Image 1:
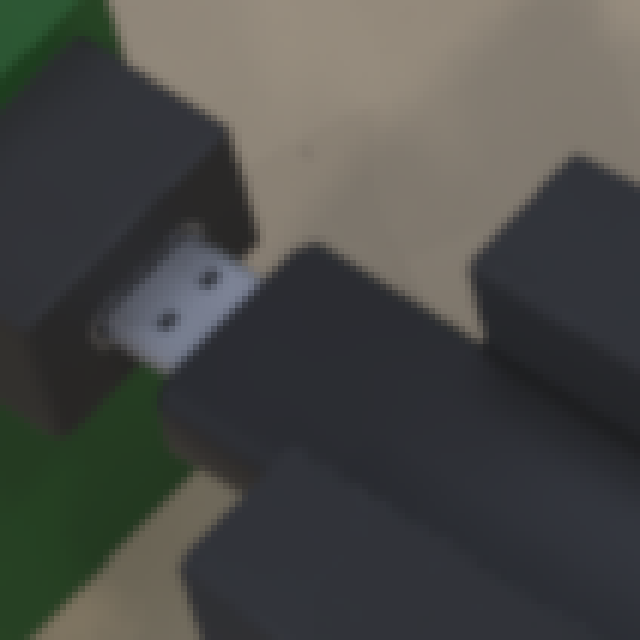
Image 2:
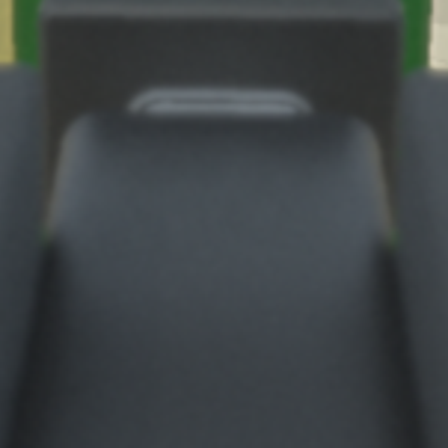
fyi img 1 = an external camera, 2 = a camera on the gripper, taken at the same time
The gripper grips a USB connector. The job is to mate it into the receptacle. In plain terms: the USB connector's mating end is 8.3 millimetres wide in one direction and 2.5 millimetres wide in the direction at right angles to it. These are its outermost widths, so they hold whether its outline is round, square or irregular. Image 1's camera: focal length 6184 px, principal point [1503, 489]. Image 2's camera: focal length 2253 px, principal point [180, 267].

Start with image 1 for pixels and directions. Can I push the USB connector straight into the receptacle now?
Yes. It's lined up and straight, so push it straight in.
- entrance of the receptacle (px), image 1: [147, 285]
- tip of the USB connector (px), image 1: [149, 284]
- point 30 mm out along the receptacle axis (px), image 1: [544, 535]
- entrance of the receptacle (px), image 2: [219, 127]
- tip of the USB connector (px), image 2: [220, 125]
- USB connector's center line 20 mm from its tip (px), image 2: [218, 292]
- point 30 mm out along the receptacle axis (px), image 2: [215, 403]
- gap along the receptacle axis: 0 mm
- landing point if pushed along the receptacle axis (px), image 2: [220, 124]
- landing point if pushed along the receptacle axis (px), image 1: [147, 283]
